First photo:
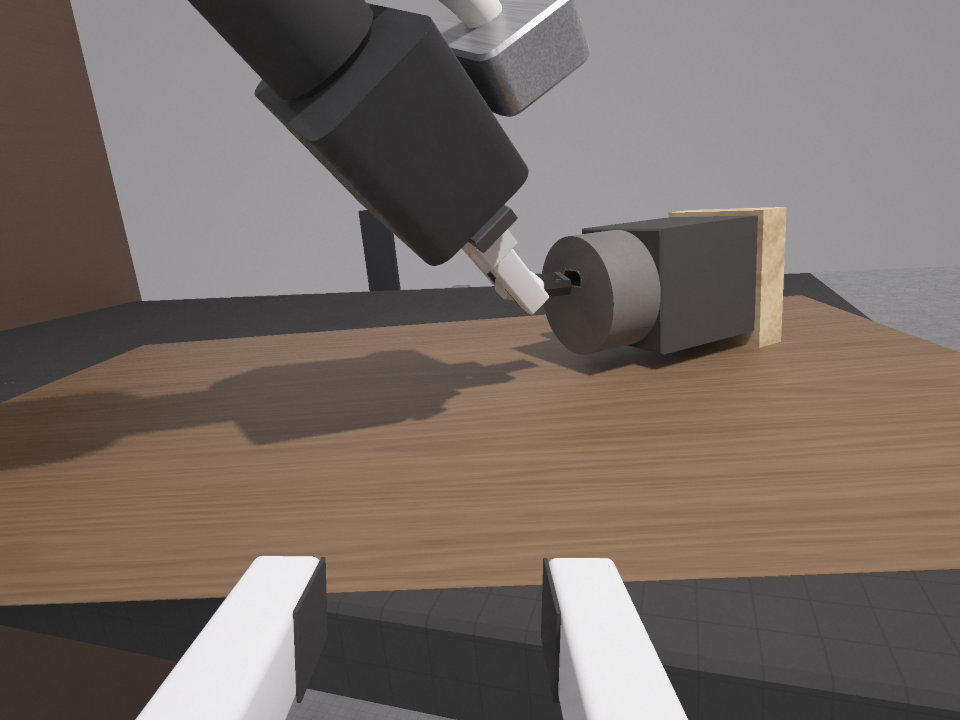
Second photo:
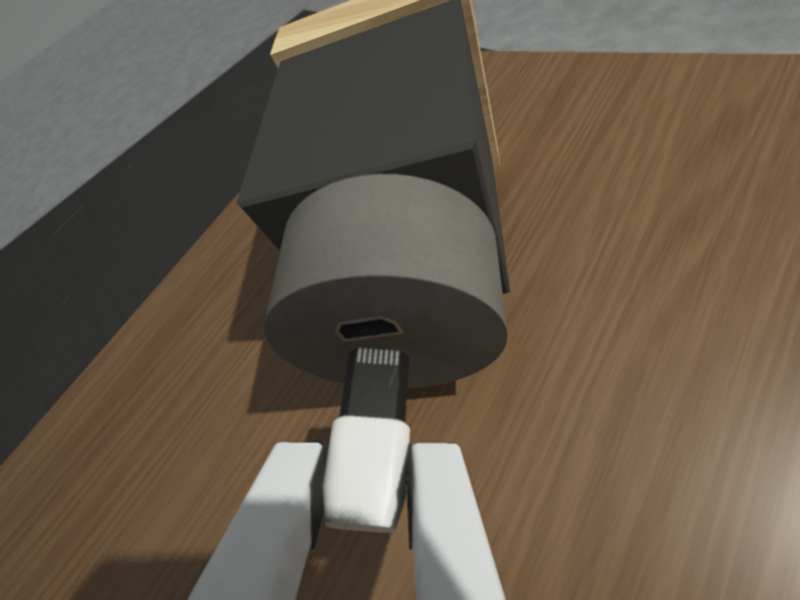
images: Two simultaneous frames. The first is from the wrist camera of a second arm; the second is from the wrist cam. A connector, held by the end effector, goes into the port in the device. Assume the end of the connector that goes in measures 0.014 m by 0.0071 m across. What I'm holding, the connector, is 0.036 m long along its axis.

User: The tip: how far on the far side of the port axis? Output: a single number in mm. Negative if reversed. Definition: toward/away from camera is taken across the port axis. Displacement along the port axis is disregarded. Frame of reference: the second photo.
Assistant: -1

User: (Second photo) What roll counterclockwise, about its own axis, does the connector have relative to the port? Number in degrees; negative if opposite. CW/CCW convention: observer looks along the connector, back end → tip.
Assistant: -20

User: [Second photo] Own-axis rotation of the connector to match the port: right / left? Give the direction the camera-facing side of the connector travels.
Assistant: Left

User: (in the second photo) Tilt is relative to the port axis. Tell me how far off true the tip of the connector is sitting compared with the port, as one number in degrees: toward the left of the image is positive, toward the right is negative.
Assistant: -3°

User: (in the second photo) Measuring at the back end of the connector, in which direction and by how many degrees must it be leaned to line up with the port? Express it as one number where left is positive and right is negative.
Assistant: -3°

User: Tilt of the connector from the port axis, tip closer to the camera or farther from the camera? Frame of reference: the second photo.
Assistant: Farther
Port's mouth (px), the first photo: [571, 278]
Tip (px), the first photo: [564, 282]
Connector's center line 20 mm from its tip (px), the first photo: [530, 285]
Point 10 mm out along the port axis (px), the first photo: [555, 280]
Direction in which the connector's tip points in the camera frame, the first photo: [0.90, -0.13, 0.43]
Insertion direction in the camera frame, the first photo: [0.88, -0.20, 0.43]
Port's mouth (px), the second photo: [366, 328]
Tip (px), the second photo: [379, 355]
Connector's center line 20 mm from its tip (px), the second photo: [370, 441]
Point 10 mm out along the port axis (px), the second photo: [363, 367]
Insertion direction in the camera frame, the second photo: [0.02, -0.84, 0.54]
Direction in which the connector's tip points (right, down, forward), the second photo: [0.07, -0.81, 0.58]
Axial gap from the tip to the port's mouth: 7 mm
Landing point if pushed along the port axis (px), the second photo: [380, 328]
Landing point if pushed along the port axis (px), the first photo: [575, 280]
